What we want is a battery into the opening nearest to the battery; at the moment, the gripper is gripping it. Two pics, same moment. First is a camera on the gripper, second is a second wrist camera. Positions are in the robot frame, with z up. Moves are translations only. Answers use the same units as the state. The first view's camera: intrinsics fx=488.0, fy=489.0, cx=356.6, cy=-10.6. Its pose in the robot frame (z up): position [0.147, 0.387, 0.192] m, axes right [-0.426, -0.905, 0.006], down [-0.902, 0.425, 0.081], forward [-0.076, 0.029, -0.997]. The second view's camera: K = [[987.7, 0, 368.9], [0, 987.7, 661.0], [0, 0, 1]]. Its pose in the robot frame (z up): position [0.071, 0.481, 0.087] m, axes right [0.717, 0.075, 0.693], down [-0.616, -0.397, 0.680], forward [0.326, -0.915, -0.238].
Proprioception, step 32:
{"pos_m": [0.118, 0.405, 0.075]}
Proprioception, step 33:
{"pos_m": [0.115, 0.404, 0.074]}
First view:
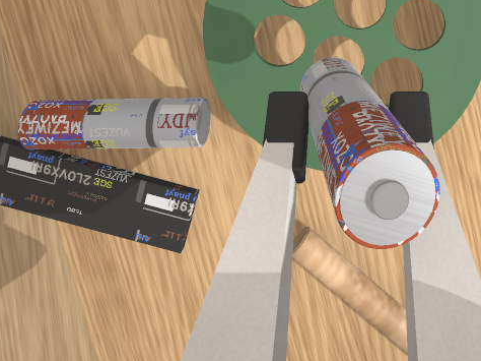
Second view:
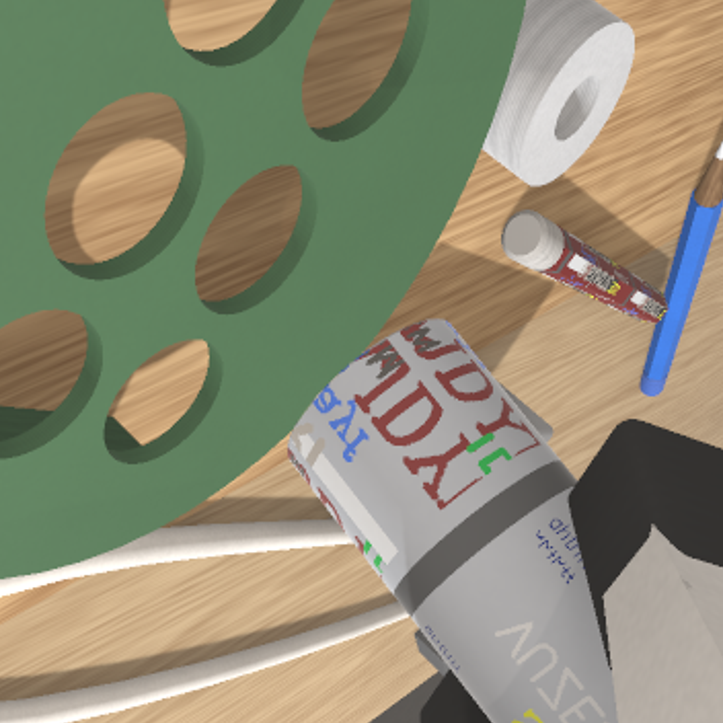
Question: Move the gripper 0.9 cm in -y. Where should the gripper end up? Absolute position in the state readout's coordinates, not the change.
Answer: [0.115, 0.395, 0.074]
